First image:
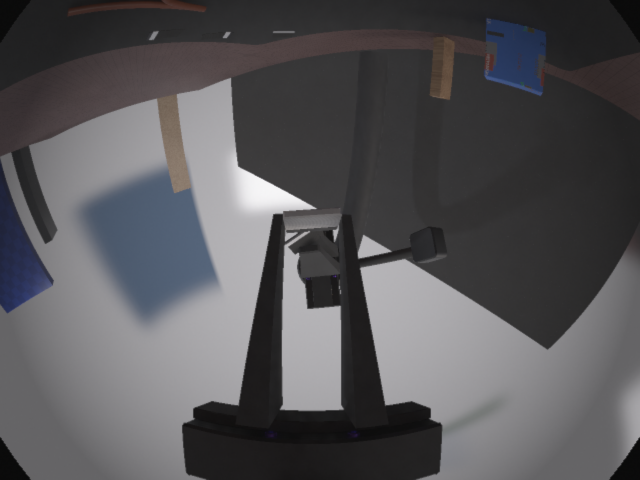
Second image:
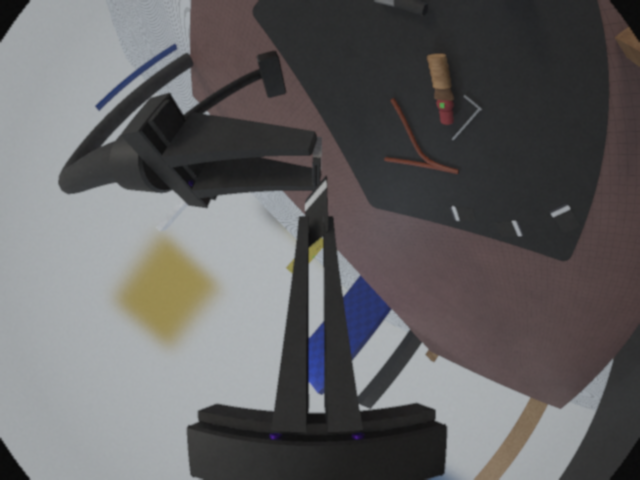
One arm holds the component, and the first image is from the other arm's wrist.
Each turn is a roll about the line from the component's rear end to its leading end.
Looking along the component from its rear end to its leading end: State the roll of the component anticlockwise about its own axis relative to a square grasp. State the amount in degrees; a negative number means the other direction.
-29

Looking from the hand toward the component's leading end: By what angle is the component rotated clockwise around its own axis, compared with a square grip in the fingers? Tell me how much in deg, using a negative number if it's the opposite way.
29
